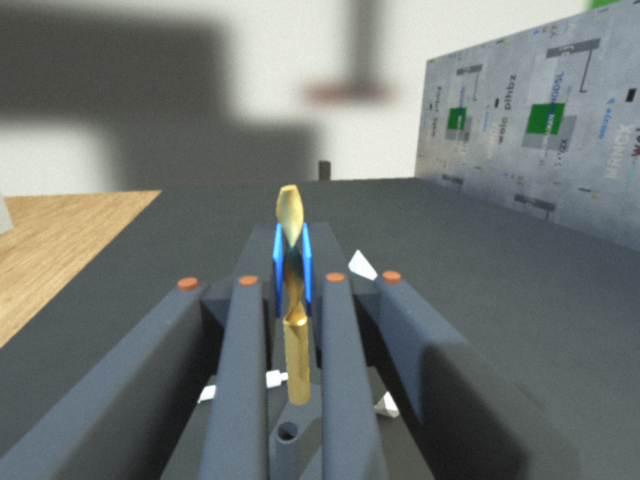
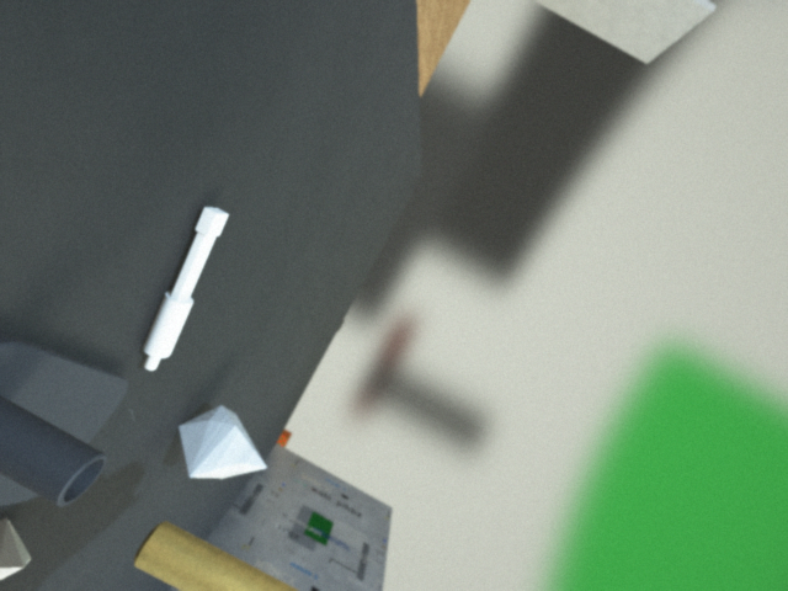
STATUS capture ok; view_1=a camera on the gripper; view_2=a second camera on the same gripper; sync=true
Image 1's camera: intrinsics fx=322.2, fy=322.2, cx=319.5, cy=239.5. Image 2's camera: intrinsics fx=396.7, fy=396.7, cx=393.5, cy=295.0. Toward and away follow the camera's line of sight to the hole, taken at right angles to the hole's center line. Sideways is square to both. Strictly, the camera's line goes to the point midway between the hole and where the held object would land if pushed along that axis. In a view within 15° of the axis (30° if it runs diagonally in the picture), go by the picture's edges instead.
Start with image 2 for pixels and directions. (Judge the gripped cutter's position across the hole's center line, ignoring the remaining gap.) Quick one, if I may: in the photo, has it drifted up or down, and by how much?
Down, 4.5 mm
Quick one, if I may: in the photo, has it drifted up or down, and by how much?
Down, 4.5 mm
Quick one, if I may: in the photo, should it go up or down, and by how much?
Up, 4.5 mm
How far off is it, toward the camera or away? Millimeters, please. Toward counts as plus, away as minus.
-4.9 mm
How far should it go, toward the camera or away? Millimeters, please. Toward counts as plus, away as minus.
+4.9 mm
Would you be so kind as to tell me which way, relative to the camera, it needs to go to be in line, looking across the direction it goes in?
Toward the camera
